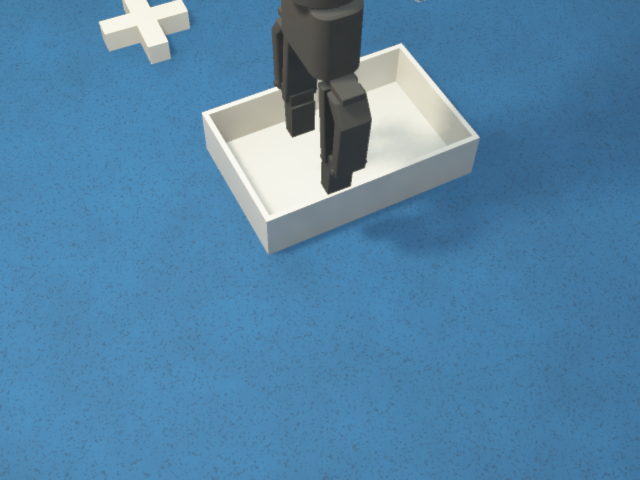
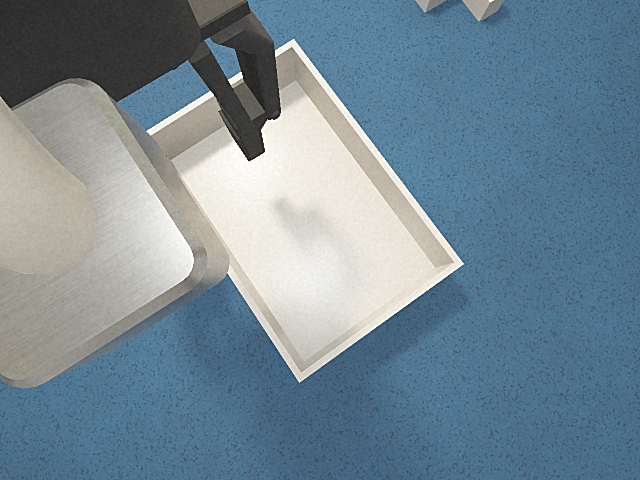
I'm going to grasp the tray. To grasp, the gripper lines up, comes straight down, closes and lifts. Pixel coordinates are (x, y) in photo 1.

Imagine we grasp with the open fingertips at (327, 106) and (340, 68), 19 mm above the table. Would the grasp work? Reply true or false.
true
